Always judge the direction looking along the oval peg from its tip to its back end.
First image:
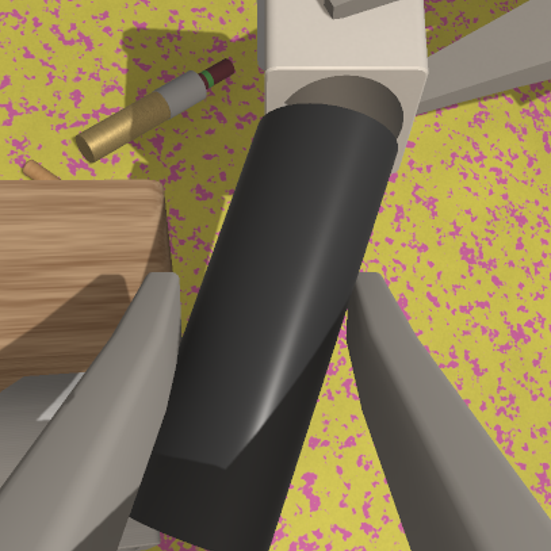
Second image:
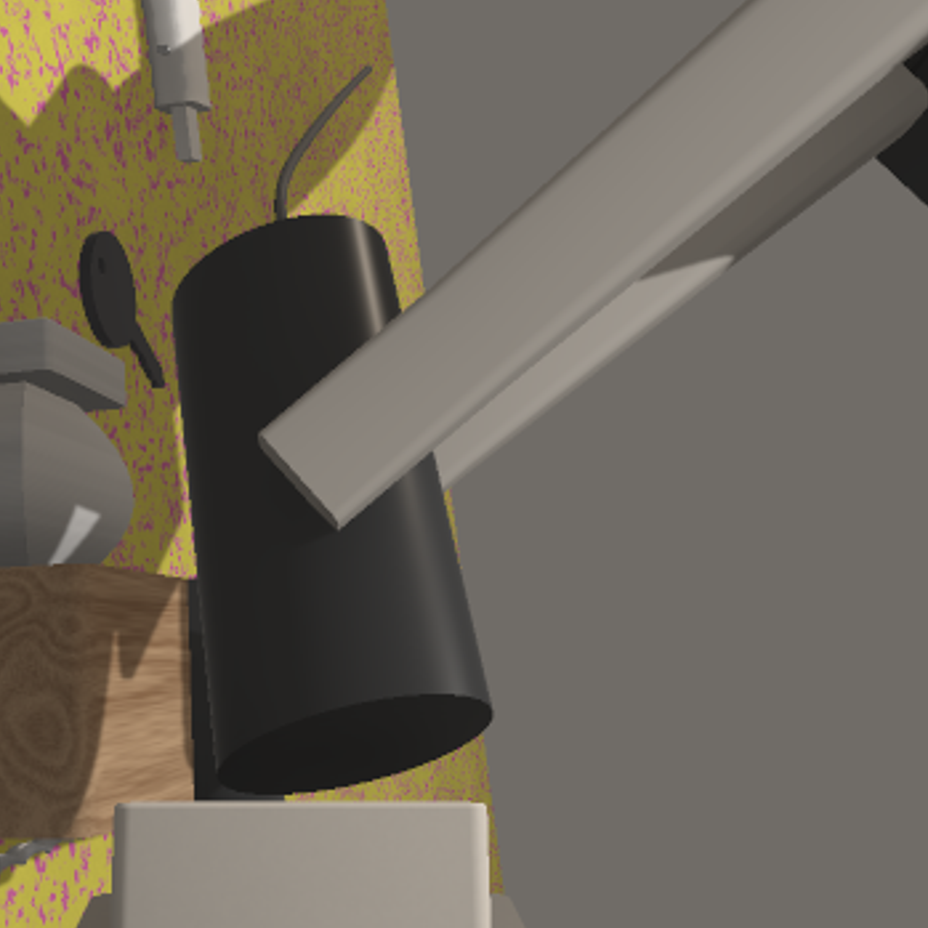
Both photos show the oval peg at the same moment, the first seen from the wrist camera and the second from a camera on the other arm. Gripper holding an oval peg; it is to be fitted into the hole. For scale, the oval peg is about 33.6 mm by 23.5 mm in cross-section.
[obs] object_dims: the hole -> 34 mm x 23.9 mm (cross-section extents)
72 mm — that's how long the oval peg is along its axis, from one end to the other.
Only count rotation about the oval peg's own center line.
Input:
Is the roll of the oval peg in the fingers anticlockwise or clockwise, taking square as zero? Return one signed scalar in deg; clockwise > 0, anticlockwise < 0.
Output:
-25

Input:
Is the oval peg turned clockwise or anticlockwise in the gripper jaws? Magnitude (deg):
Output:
25° anticlockwise
